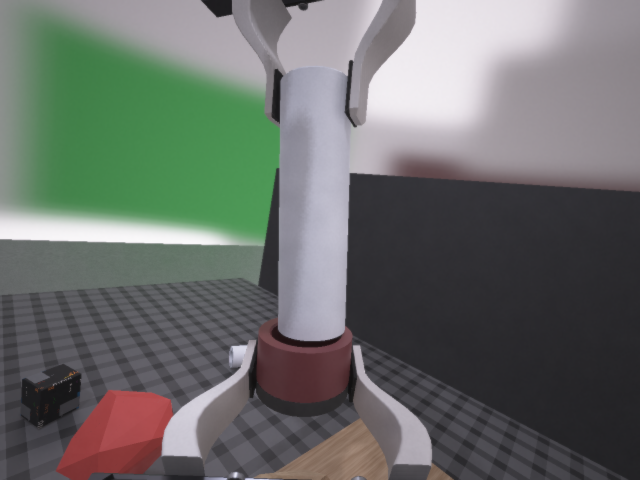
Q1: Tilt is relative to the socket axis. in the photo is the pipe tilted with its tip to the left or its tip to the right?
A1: right
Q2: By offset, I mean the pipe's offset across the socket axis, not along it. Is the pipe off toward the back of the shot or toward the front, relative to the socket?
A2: Toward the back
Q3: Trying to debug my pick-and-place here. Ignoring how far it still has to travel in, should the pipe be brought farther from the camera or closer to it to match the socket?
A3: Closer
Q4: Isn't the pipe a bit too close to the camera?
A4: No
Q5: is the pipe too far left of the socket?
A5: no
